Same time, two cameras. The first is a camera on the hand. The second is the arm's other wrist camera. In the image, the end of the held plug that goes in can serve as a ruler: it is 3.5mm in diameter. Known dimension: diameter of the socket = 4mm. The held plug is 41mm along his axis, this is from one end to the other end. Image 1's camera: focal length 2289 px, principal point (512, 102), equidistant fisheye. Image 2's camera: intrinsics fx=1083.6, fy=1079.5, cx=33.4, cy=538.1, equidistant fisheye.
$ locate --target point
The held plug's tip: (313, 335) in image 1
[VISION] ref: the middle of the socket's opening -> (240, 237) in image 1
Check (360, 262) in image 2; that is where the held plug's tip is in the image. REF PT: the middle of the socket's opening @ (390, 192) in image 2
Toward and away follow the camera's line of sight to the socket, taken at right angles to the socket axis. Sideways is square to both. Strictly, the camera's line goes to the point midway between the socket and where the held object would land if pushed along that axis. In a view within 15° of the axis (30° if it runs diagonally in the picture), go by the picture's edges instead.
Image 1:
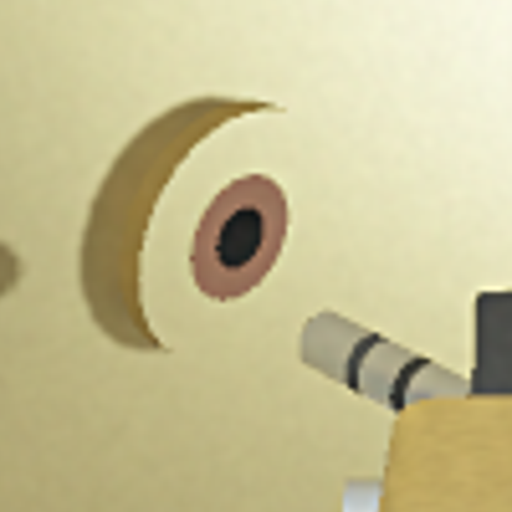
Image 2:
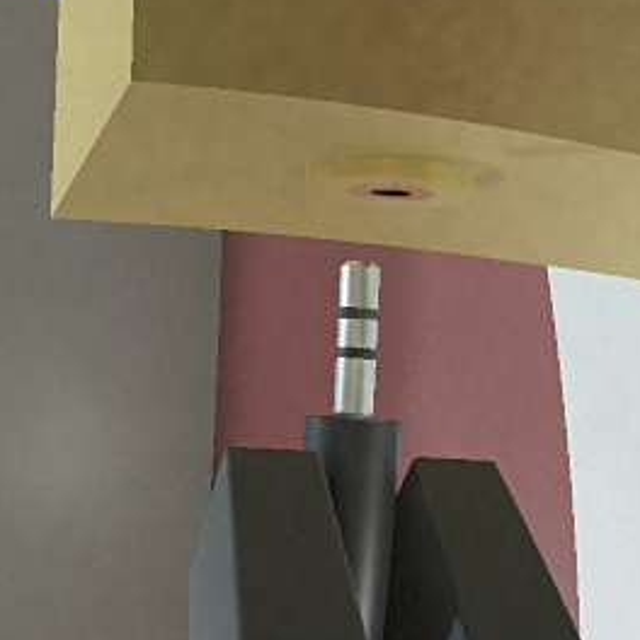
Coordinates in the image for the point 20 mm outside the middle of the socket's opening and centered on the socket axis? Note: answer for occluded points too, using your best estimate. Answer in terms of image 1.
(497, 364)

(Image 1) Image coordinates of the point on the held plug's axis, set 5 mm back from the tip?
(376, 367)

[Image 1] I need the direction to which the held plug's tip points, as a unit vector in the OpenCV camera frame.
[-0.76, -0.30, 0.57]

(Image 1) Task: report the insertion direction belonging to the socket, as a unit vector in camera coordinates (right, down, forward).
[-0.76, -0.30, 0.57]

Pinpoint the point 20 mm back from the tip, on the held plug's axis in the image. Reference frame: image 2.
(348, 485)

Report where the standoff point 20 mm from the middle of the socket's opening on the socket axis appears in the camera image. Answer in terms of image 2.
(382, 409)

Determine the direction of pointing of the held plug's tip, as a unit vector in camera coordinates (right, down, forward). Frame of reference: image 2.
[0.04, -0.99, -0.15]

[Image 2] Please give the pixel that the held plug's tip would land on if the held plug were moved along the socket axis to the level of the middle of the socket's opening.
(362, 186)

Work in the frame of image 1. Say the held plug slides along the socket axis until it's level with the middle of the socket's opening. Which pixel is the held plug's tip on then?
(230, 292)

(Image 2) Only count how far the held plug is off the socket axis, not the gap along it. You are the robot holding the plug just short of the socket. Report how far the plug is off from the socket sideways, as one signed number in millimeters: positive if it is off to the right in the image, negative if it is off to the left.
-3 mm

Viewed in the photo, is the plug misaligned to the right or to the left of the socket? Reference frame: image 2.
Left

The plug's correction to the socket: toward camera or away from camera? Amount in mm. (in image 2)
Away from camera, 2 mm.

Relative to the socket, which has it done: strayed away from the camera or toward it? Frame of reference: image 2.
toward

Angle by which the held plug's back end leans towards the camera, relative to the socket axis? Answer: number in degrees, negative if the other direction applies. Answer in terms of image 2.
0

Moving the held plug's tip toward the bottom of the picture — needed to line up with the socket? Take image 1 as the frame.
No
